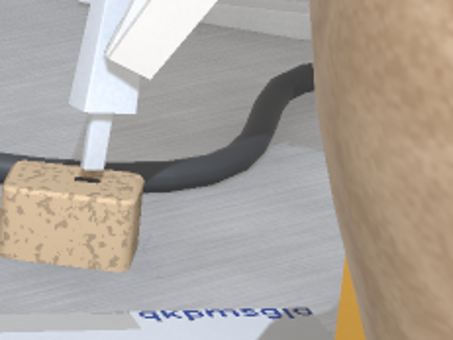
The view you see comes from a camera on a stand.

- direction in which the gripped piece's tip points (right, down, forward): [-0.12, 0.95, 0.29]
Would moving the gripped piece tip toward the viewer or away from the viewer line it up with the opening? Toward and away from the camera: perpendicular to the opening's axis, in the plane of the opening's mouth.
away
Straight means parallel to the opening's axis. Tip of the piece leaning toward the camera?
Yes
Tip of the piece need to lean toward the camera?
No
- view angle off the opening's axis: 71 degrees
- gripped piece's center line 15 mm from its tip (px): (106, 82)
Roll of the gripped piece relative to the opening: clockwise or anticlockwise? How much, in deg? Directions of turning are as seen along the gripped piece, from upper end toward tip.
Hard to tell from this view: somewhere between 17 degrees anticlockwise and 56 degrees anticlockwise. A closer look or another angle would help.
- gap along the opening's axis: 0.0026 m
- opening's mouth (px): (87, 180)
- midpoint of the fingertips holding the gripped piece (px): (118, 59)
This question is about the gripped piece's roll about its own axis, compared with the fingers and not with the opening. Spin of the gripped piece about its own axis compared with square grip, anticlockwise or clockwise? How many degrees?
Unclear from this view: probably between 16 degrees clockwise and 23 degrees anticlockwise. I'd look again from closer, or from another side.
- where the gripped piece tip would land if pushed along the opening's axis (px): (90, 183)
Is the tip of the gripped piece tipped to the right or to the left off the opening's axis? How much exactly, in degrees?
4 degrees left
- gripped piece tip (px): (92, 168)
